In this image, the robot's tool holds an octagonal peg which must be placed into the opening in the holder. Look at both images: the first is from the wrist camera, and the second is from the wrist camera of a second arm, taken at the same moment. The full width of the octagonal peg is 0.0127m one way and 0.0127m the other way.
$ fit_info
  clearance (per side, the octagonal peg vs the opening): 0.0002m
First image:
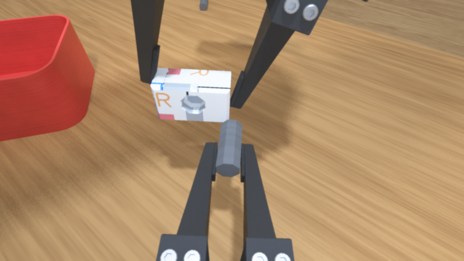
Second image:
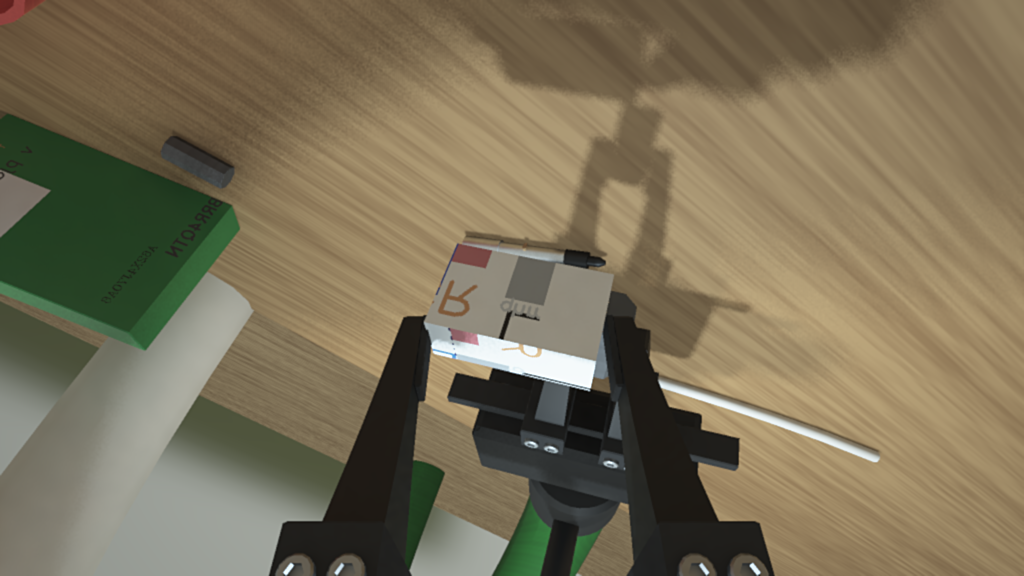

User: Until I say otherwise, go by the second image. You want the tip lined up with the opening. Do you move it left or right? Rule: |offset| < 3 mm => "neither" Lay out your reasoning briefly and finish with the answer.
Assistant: Tip at [613, 308], opening at [523, 339]
Gap along the axis ≈ 0.4 mm
Pushed straight in, it lands at [614, 308]
Its miss has a component of 86.4 px right
Scale that way ≈ 3.59 px/mm
Offset = 86.4 / 3.59 = 24.1 mm
=> left

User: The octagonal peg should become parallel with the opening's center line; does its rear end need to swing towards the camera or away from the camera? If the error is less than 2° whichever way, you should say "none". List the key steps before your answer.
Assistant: Tip at [613, 308]
30 mm back along its center line: [599, 358]
If it were straight, that would be at [602, 357]
The difference has a component of 1.5 px towards the camera
At about 2.69 px/mm, that's 1.5 / 2.69 = 0.6 mm
Its rear end leans asin(0.6 / 30) = 1° that way, so its tip points away from the camera
=> none

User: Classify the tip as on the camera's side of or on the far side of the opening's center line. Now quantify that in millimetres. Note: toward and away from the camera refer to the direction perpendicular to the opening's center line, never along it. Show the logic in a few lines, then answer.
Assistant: The second image: tip at [613, 308], opening at [523, 339]
The first image: tip at [231, 126], opening at [193, 104]
Let g be the gap along the axis, d the offset away from the second image's camera, and s the offset to the right in the second image
s ≈ 24.1 mm
In the second image it looks -8.0 mm out along the axis: 0.48 g - 0.86 d + 0.14 s = -8.0
In the first image it looks 8.3 mm out along the axis: 0.69 g + 0.72 d - 0.07 s = 8.3
Solving: g = 0.4 mm, d = 13.5 mm
=> 13.5 mm to the far side

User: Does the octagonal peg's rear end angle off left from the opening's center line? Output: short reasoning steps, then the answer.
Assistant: Tip at [613, 308]
30 mm back along its center line: [599, 358]
If it were straight, that would be at [602, 357]
The difference has a component of 3.6 px left
At about 3.06 px/mm, that's 3.6 / 3.06 = 1.2 mm
Its rear end leans asin(1.2 / 30) = 2° that way, so its tip points right
=> yes
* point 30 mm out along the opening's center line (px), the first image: [184, 147]
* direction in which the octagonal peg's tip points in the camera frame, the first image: [0.07, -0.73, 0.68]
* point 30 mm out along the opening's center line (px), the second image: [525, 385]
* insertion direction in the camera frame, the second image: [-0.03, -0.56, -0.82]
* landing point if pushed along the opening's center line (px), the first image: [231, 126]

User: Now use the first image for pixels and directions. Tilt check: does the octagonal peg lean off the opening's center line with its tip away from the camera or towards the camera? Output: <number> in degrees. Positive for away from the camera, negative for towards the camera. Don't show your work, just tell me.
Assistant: 1

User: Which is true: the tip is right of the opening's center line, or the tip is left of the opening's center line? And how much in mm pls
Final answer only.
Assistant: 23.8 mm right
